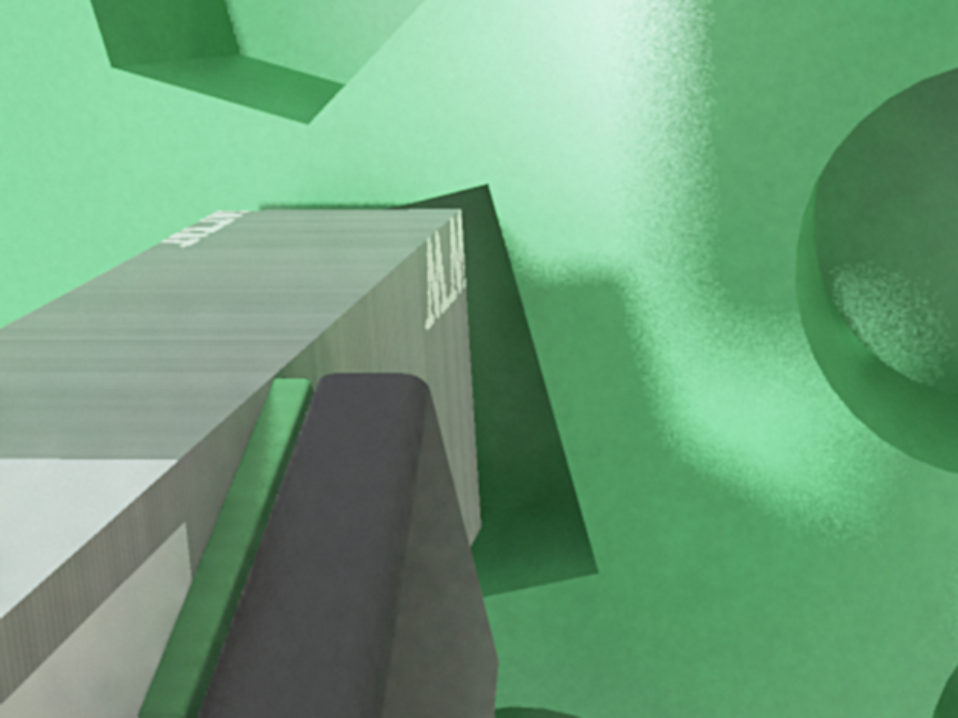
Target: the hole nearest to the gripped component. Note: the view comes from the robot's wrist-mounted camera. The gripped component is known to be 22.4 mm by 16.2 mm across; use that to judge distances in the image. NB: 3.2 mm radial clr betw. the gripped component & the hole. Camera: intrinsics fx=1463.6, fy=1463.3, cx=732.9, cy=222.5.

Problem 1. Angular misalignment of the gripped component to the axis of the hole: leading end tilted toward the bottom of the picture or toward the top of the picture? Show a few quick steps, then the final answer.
Leading end at [352, 371]
30 mm back along its center line: [153, 576]
If it were straight, that would be at [118, 535]
The difference has a component of 40.8 px toward the bottom of the picture
At about 20.05 px/mm, that's 40.8 / 20.05 = 2.0 mm
Its back end leans asin(2.0 / 30) = 4° that way, so its leading end points toward the top of the picture
=> up
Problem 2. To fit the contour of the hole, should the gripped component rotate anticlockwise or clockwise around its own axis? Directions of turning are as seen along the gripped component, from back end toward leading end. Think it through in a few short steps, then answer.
Across its leading end, its midline runs from [339, 209] to [365, 525]
Matched to the hole, that would run from [299, 214] to [403, 521]
So it's rolled about 14° clockwise
=> anticlockwise
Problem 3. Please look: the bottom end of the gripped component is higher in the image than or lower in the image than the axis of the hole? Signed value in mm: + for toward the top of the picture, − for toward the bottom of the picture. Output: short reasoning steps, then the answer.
Leading end at [352, 371], hole at [394, 416]
Gap along the axis ≈ 4.4 mm
Pushed straight in, it lands at [375, 355]
Its miss has a component of 60.0 px toward the top of the picture
Scale that way ≈ 13.73 px/mm
Offset = 60.0 / 13.73 = 4.4 mm
=> 4.4
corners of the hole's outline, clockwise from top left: [190, 258], [488, 183], [599, 573], [307, 633]
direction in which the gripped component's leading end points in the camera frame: [0.06, -0.23, 0.97]
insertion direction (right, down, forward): [0.12, -0.16, 0.98]
